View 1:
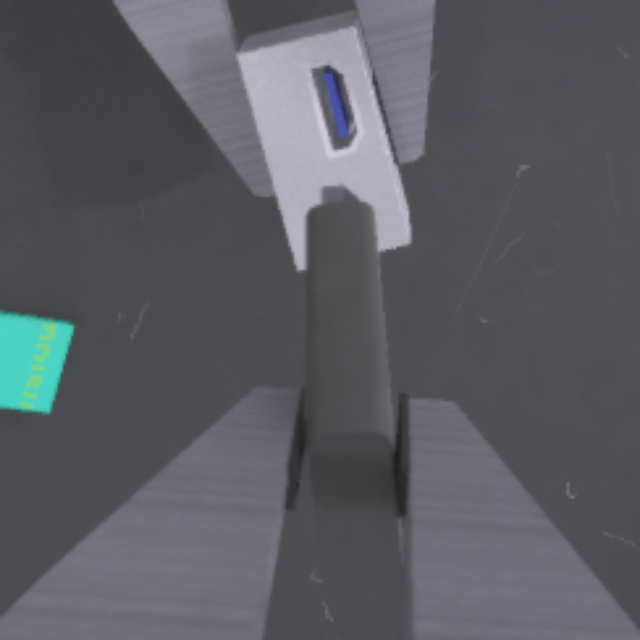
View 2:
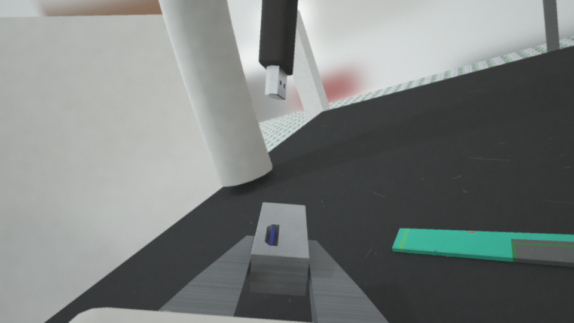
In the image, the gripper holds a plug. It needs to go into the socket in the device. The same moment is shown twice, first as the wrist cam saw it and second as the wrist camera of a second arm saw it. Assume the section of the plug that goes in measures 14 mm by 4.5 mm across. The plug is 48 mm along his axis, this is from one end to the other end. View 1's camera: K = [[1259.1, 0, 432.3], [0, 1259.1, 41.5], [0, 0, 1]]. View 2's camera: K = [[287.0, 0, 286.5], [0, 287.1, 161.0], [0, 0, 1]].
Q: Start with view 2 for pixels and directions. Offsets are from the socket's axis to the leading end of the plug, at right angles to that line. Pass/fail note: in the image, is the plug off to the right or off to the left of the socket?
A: Off to the left
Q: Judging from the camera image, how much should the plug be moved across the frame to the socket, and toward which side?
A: 1.8 mm toward the right
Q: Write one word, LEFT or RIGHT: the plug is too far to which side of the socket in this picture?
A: LEFT
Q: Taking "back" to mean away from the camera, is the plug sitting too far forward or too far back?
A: too far back
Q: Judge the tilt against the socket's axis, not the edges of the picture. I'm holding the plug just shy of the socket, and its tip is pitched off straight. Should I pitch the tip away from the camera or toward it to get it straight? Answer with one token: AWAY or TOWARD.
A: AWAY
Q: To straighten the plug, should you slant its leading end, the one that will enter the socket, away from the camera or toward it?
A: away
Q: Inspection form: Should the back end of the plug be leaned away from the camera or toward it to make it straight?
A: The back end should be leaned 13° toward the camera.
